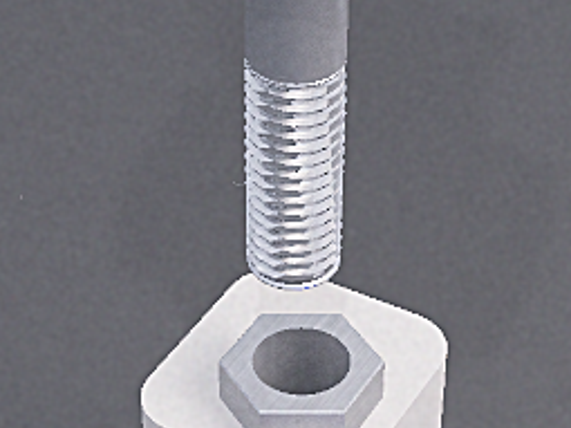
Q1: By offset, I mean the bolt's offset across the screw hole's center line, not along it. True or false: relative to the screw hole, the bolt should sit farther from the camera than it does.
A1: False

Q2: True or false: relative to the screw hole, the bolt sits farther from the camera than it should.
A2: True

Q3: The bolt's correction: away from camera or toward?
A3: Toward the camera.

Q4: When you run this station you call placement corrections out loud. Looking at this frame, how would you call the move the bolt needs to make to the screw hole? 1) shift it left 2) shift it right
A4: 2

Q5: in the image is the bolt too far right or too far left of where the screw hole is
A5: too far left
